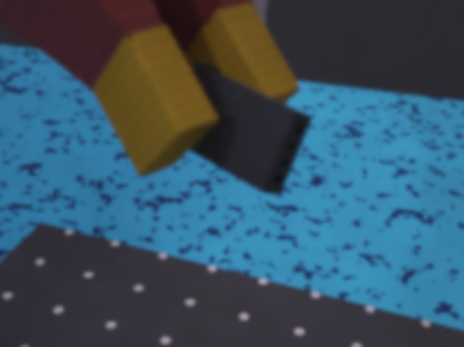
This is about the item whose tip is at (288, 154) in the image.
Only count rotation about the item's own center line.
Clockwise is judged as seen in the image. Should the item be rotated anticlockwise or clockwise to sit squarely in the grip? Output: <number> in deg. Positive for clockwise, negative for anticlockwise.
-29.4
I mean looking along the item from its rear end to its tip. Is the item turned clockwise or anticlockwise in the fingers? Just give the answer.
Anticlockwise
